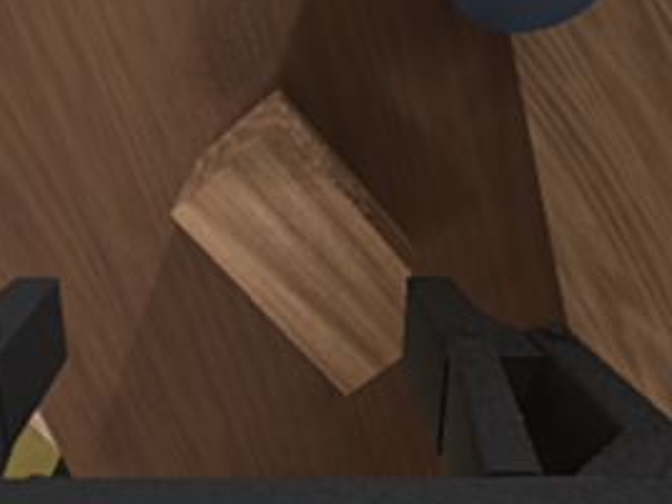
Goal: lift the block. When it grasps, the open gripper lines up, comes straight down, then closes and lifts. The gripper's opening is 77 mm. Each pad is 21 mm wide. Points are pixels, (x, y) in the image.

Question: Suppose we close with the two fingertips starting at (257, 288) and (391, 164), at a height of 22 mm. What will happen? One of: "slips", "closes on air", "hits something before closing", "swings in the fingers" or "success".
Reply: success
